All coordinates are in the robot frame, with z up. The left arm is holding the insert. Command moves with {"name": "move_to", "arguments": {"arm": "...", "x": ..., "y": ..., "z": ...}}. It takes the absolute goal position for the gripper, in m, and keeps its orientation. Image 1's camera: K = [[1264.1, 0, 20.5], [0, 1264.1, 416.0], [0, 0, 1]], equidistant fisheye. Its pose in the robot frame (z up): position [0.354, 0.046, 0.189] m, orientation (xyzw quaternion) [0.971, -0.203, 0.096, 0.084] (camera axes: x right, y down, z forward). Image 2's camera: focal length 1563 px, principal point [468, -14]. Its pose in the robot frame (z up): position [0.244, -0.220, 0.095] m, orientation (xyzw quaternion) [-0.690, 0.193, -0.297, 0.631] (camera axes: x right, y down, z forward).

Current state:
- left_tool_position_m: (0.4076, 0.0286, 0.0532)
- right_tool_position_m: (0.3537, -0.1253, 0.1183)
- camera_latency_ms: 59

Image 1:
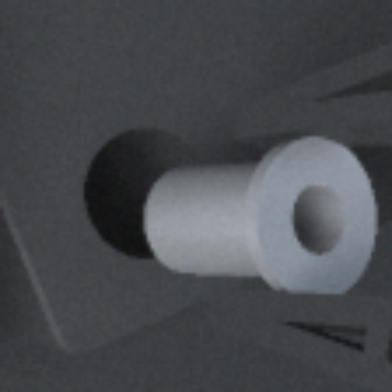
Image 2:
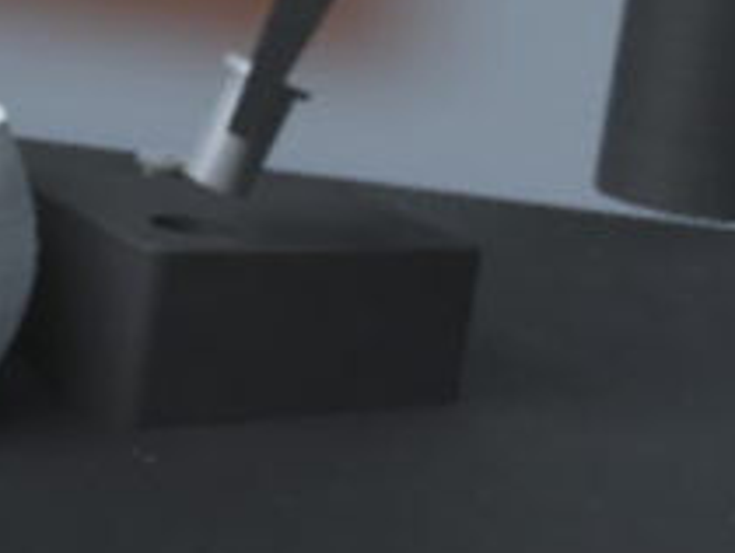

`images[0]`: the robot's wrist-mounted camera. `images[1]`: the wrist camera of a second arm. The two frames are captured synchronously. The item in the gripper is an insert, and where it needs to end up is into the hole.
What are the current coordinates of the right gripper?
(0.3537, -0.1253, 0.1183)
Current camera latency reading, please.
59 ms
